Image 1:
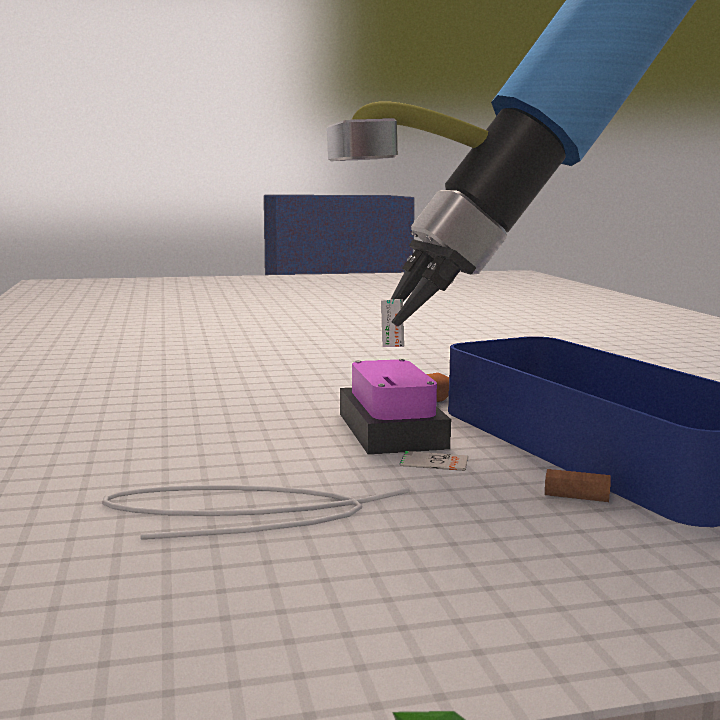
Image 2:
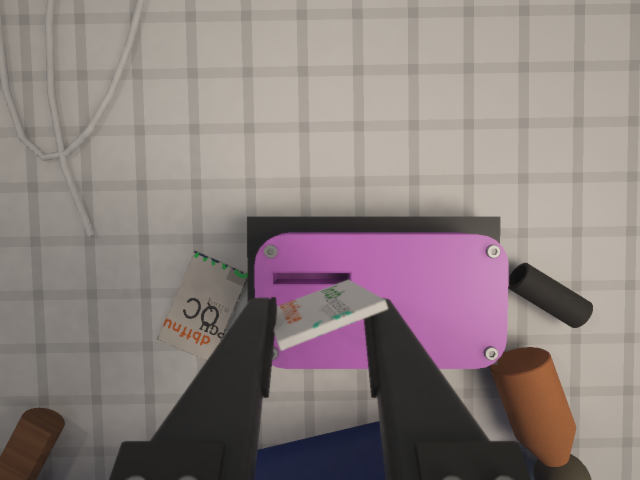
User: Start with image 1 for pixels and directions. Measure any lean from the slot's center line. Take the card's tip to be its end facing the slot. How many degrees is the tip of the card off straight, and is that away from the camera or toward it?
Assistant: 10°, toward the camera
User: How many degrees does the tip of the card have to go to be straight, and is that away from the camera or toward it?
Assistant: 10°, away from the camera
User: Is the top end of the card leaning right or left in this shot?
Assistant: Left.
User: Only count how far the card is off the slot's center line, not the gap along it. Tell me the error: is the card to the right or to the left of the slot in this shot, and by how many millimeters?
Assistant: To the right, 2 millimeters
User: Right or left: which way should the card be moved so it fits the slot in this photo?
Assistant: left
